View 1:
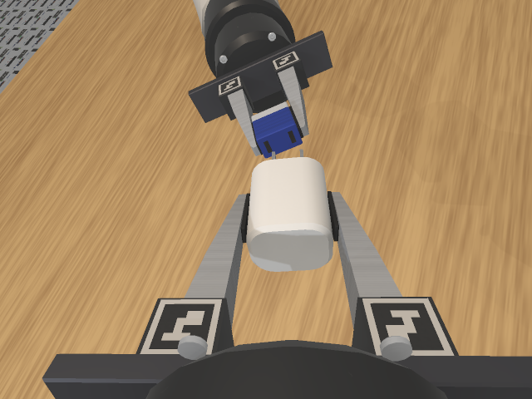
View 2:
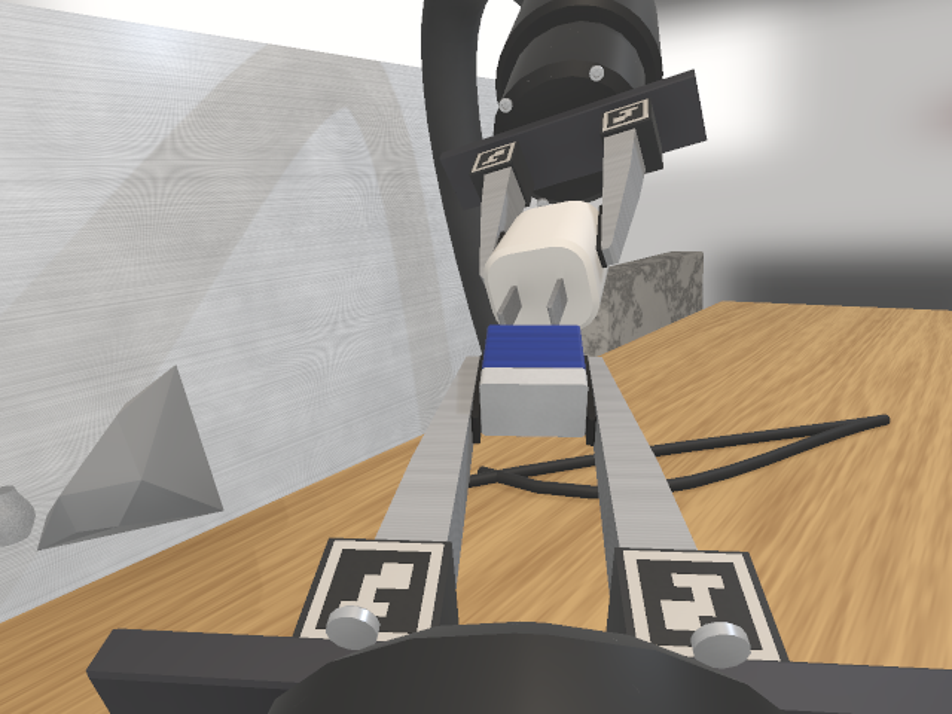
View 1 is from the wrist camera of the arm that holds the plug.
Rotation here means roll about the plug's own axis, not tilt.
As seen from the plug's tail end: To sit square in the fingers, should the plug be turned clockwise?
yes

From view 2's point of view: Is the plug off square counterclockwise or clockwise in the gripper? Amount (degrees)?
4 degrees clockwise

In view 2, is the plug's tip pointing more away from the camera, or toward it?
toward

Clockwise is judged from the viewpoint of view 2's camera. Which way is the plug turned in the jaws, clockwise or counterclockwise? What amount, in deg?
4 degrees clockwise
